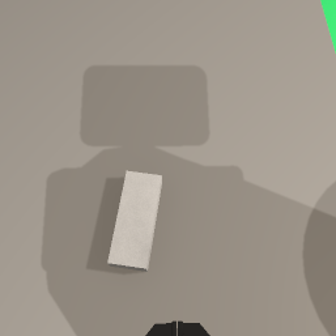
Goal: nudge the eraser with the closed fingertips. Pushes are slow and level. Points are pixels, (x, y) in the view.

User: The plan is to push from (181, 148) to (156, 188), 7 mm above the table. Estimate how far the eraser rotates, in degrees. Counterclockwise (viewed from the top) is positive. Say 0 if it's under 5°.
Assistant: 0
